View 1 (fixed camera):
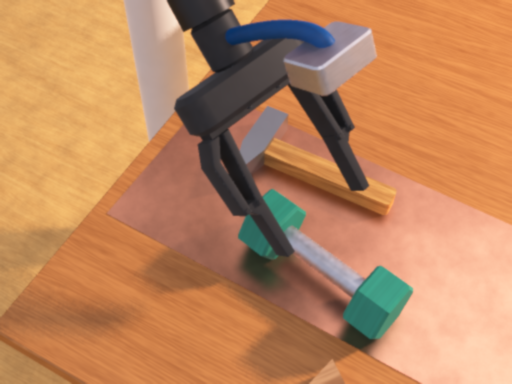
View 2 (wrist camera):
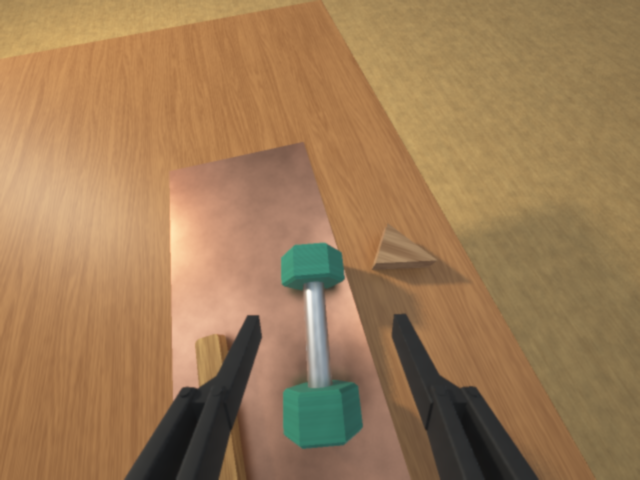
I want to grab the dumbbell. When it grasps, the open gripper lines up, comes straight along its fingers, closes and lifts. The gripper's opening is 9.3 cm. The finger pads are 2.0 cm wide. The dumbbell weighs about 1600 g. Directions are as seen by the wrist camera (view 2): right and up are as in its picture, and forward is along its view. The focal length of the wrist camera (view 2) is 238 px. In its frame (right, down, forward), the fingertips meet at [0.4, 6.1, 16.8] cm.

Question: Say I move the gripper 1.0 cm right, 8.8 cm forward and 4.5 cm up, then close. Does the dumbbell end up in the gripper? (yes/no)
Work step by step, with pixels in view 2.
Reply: Open fingertips: [290, 255] and [376, 254]
Their height above the table: 5.9 cm
Way in: a finger hits the dumbbell at [290, 265].
Answer: no
